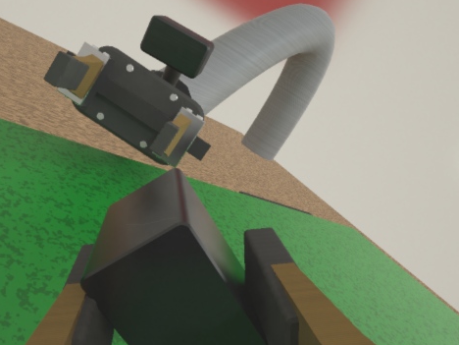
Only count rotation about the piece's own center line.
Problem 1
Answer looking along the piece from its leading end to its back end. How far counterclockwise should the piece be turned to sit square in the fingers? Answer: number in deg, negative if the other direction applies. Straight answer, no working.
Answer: 27
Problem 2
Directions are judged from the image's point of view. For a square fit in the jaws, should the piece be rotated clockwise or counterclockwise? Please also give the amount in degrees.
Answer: clockwise, 27 degrees
